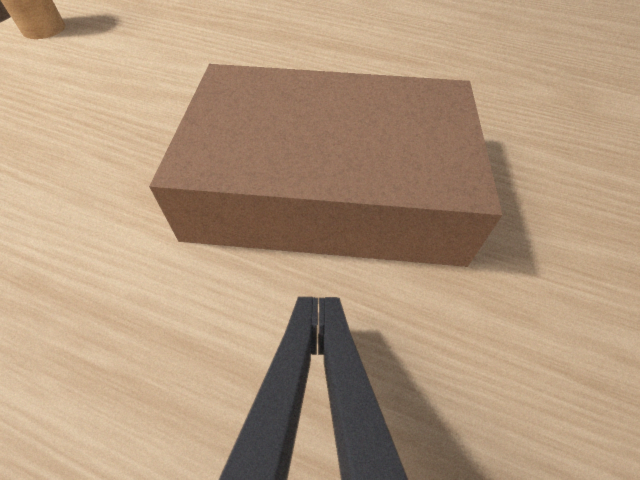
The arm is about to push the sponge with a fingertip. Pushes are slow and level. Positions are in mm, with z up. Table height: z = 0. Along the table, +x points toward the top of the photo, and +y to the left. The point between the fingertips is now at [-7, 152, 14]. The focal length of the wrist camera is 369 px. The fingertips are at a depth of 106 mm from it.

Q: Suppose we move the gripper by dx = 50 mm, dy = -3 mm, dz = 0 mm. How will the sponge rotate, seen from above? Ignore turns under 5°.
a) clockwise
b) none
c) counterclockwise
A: b
